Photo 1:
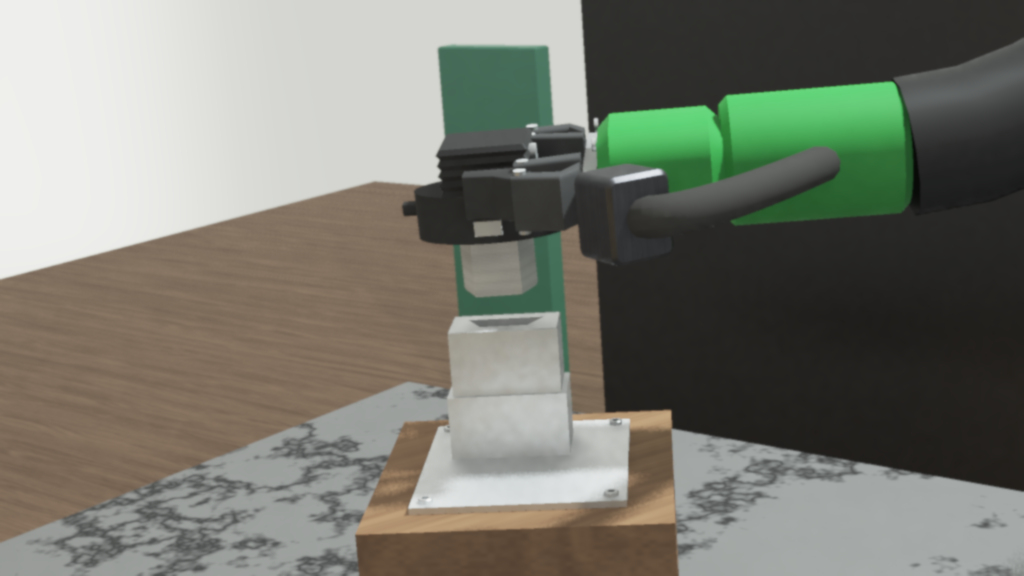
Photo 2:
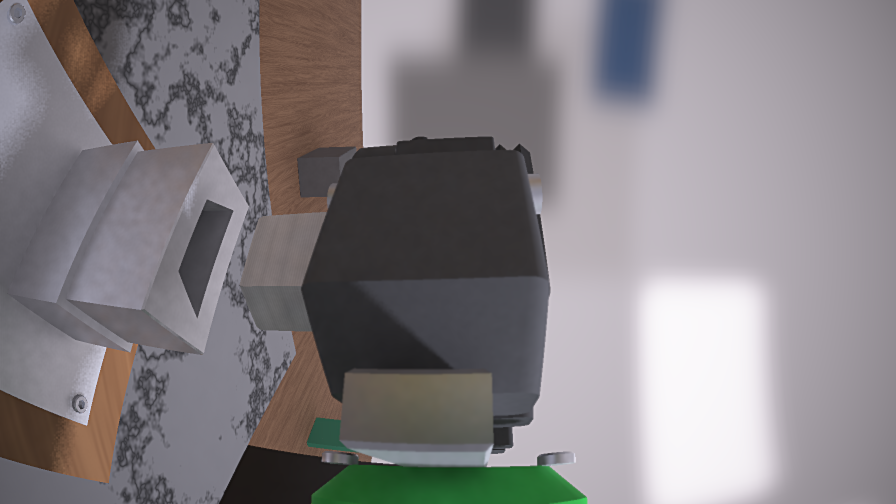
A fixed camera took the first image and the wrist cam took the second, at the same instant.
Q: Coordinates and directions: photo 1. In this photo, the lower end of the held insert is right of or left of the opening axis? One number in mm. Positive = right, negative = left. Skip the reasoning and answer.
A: -0.9

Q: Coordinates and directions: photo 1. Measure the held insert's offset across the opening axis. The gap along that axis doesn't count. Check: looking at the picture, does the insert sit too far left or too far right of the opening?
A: Too far left

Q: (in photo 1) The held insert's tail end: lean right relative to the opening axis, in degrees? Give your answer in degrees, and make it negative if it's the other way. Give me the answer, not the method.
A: -2

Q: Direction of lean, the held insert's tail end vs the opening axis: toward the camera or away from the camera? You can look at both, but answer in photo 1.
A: toward

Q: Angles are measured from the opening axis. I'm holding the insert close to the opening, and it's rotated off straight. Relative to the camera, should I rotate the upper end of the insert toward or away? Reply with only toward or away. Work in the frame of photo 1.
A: away

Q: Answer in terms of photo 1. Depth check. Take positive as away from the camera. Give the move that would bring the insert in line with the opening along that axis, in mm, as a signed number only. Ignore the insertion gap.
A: -8.7

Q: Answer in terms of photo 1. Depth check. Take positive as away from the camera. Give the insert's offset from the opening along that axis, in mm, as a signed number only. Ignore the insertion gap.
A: +8.7
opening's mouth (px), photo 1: [504, 322]
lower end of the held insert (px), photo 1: [500, 291]
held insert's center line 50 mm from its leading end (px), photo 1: [487, 166]
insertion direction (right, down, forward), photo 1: [0.07, 0.97, 0.24]
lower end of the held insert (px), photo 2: [259, 262]
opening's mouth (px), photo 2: [204, 247]
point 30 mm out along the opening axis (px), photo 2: [328, 250]
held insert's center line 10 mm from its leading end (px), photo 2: [297, 261]
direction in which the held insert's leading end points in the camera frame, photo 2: [-1.00, 0.03, 0.07]
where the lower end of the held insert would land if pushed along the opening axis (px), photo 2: [222, 261]
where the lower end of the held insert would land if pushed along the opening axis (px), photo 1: [502, 316]
